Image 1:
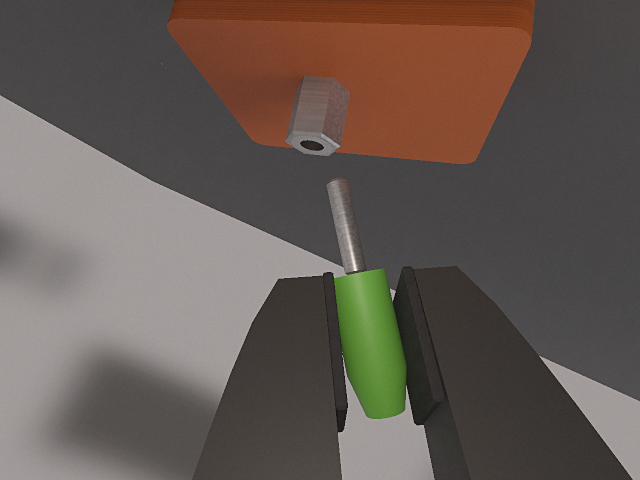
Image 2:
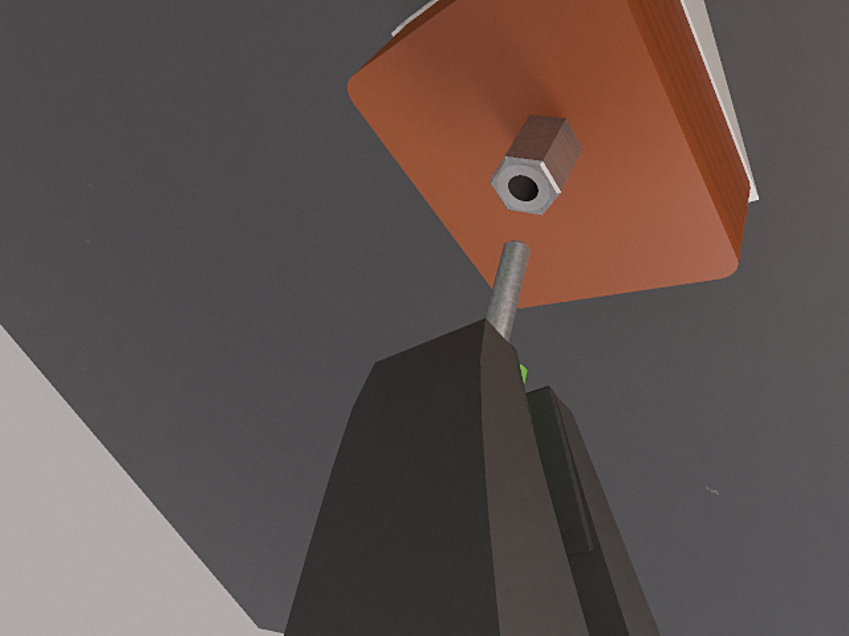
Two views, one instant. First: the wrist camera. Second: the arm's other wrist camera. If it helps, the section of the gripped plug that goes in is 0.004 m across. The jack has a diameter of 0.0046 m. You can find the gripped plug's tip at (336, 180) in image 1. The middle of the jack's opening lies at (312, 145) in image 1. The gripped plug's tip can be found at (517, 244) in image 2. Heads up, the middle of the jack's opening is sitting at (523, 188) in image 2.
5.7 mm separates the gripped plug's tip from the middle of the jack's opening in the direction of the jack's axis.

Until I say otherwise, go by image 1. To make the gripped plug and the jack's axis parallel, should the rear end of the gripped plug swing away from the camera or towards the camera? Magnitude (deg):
Towards, 1°
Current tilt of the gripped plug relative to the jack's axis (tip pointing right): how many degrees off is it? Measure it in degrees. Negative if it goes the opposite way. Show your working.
Tip at (336, 180)
30 mm back along its center line: (370, 341)
If it were straight, that would be at (306, 342)
The difference has a component of 63.1 px right
At about 5.69 px/mm, that's 63.1 / 5.69 = 11.1 mm
Its rear end leans asin(11.1 / 30) = 22° that way, so its tip points left
Answer: -22
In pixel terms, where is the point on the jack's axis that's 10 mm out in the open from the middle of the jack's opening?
(302, 195)
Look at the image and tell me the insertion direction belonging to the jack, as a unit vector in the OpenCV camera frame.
[0.18, -0.97, 0.19]
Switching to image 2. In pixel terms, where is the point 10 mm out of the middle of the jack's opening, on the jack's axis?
(498, 232)
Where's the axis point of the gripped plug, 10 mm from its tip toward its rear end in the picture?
(502, 307)
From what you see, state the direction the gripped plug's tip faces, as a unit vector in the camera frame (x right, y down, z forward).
[0.27, -0.93, 0.27]
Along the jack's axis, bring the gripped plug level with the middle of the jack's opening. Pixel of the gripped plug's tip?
(530, 219)
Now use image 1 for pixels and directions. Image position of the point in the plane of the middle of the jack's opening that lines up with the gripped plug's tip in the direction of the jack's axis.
(341, 152)
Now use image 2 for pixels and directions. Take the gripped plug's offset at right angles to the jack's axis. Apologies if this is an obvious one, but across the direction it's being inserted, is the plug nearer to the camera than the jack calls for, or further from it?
further
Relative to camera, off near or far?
Far
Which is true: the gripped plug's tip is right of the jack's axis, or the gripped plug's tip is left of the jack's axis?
Right
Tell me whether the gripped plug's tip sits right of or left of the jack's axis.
Right
